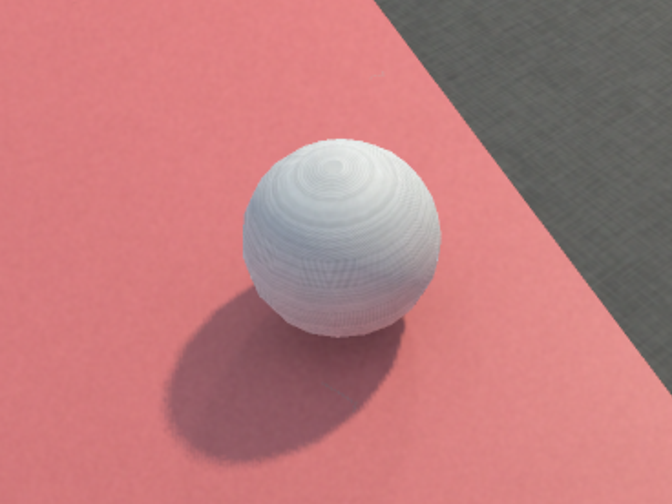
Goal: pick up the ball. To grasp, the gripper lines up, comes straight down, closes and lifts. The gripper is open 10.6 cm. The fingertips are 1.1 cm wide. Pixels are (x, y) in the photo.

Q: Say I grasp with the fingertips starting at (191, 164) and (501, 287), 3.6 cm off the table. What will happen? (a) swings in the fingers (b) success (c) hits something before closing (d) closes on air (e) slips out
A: b
